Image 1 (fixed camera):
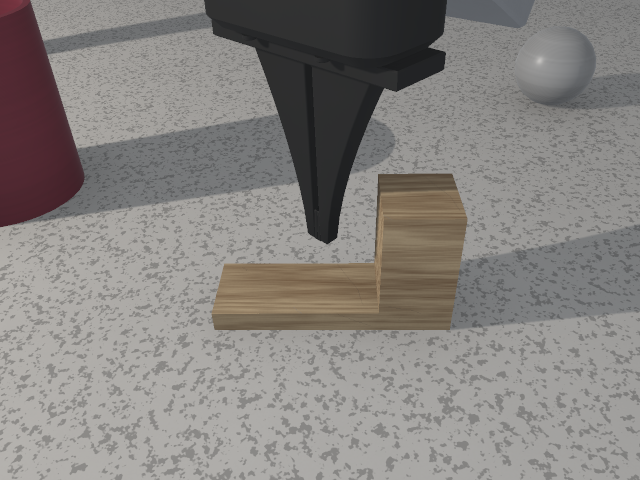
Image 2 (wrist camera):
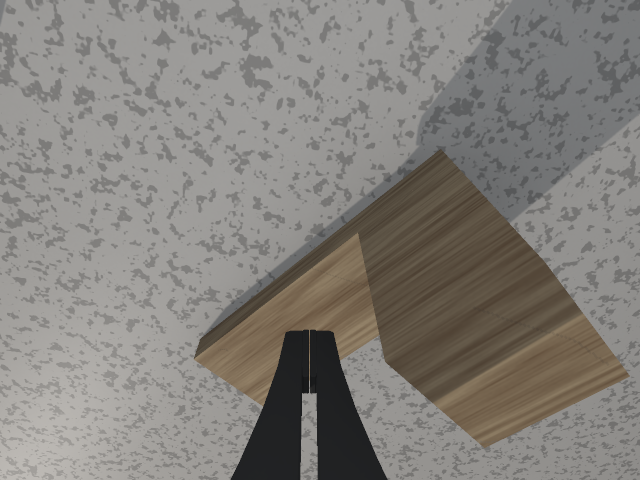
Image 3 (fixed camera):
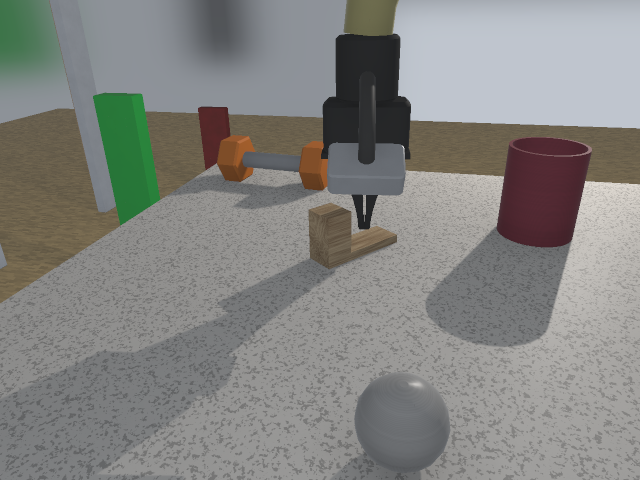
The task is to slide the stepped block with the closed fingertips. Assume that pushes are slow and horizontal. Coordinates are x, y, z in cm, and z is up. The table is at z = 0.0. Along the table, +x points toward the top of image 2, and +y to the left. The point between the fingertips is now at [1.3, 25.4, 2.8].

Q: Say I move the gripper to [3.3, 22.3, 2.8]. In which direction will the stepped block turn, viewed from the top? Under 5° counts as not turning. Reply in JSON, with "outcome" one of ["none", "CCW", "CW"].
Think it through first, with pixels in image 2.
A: The push goes from [309, 337] to [446, 271].
In image 2, it goes mostly right.
The center of mass is at [406, 293]. Projected to the push's height, it's at [411, 310].
The push's line passes above the center of mass.
Pushing right, above the center of mass, turns it clockwise.
Answer: {"outcome": "CW"}
